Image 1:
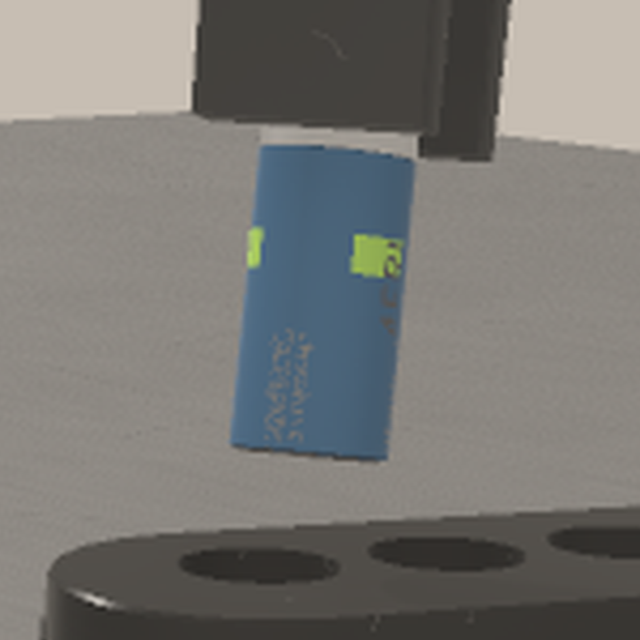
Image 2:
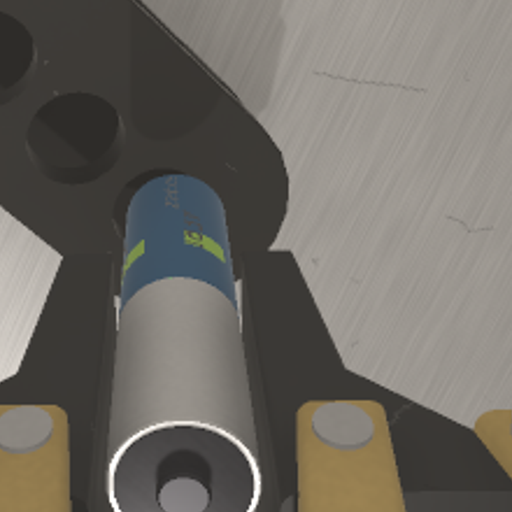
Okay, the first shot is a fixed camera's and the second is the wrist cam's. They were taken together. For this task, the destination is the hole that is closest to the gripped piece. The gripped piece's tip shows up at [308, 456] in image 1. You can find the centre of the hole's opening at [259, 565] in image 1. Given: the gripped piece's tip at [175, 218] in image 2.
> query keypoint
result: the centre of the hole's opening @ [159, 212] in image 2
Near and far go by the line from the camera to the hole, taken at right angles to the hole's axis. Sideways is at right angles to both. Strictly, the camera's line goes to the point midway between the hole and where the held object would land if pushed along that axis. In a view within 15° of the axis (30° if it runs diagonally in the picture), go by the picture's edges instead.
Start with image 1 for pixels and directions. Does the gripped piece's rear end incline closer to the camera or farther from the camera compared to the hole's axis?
farther
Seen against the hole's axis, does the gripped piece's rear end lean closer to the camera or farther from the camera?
farther
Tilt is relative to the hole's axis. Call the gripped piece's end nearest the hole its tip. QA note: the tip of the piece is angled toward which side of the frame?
Left
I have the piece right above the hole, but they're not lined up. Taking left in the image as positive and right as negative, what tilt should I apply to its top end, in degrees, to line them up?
4°
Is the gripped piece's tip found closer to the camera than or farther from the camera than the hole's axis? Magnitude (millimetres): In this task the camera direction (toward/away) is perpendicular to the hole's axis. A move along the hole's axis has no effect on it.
closer, 1.7 mm
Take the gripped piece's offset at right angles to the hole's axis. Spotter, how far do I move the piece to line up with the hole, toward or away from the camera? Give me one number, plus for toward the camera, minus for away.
-1.7 mm
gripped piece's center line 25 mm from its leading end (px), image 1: [335, 176]
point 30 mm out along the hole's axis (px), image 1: [272, 231]
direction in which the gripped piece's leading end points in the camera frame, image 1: [-0.09, 0.98, -0.17]
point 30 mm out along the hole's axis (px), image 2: [207, 323]
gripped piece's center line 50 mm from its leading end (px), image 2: [183, 486]
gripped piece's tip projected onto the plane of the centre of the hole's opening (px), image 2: [161, 187]
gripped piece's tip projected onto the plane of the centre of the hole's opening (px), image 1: [303, 570]
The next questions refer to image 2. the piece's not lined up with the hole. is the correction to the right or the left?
to the left
